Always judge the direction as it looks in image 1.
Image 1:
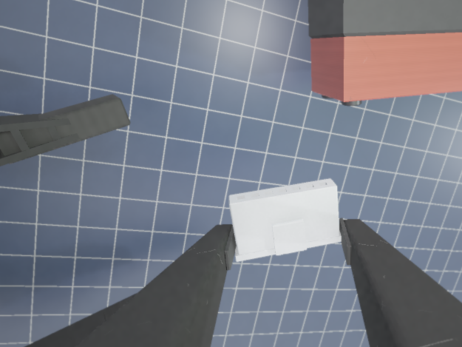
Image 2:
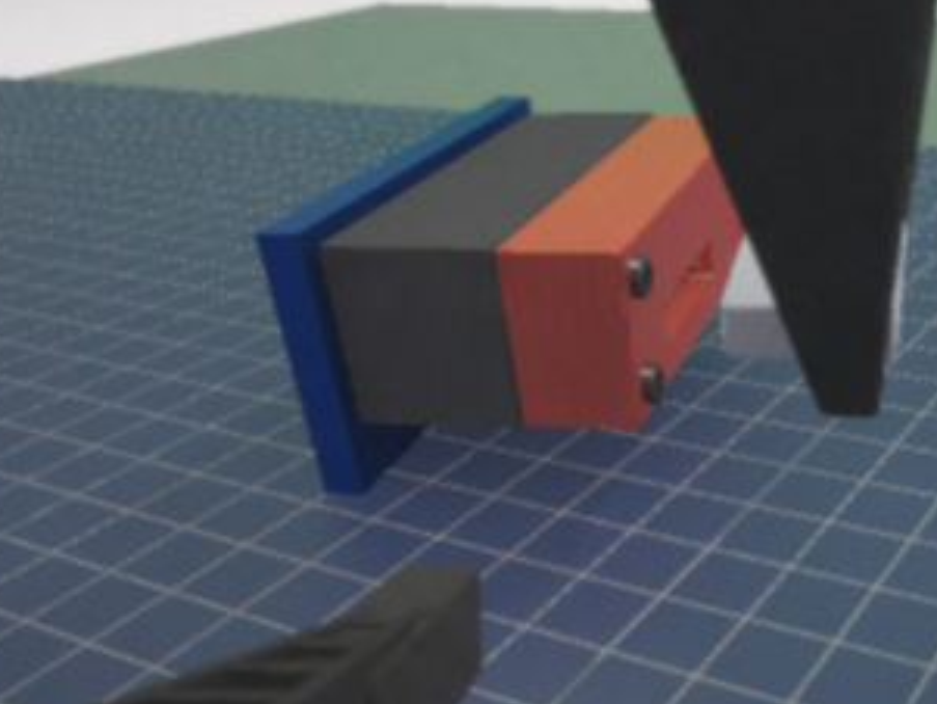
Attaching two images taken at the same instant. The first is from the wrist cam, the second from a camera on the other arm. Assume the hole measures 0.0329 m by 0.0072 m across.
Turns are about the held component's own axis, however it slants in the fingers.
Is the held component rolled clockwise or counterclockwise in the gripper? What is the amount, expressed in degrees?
counterclockwise, 10.2°

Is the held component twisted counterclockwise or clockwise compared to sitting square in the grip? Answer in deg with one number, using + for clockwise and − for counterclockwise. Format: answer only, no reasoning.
-10.2
